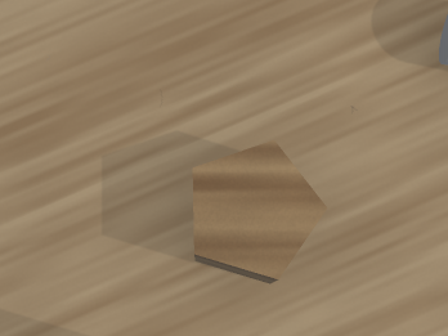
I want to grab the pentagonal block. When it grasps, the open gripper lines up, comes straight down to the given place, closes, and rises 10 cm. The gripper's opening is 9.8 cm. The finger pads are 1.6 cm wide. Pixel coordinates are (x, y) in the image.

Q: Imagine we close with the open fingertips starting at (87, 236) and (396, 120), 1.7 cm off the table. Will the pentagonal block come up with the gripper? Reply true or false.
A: true
